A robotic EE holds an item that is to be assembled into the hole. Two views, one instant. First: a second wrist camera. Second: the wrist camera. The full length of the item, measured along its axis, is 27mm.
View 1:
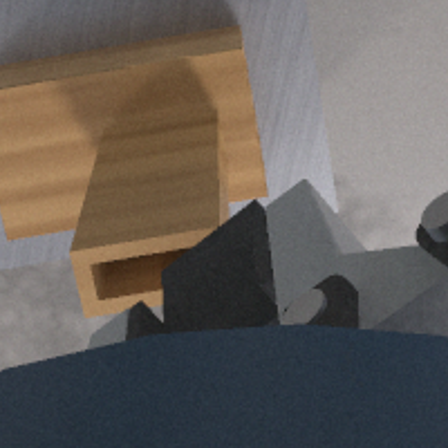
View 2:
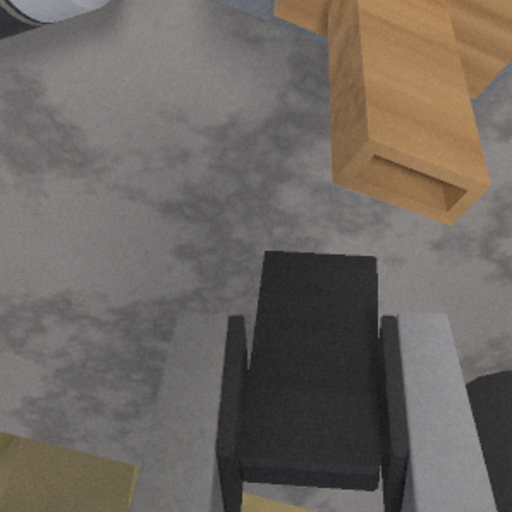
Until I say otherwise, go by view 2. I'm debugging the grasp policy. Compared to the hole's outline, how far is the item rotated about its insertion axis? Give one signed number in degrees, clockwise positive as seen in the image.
-29°
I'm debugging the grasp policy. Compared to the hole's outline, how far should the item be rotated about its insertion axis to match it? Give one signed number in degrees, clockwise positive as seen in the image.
29°
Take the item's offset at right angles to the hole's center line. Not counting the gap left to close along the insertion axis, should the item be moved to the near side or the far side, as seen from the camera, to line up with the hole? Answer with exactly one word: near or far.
near
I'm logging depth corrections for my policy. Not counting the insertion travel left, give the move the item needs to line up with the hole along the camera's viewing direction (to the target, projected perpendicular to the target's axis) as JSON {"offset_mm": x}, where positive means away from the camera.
{"offset_mm": -0.9}
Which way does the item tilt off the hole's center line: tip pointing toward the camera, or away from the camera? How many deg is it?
away, 2 deg
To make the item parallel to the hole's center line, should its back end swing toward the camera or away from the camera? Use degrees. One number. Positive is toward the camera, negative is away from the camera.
-2
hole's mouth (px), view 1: (151, 272)
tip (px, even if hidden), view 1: (219, 245)
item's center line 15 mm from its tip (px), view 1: (228, 305)
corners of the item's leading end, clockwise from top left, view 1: (167, 269), (254, 202), (270, 221), (184, 287)
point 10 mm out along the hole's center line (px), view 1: (147, 310)
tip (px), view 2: (320, 261)
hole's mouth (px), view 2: (411, 184)
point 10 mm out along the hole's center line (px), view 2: (419, 242)
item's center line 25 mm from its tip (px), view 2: (309, 457)
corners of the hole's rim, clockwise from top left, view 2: (374, 154), (468, 190), (446, 212), (354, 178)
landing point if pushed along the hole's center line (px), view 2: (320, 193)
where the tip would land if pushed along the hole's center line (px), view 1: (218, 206)
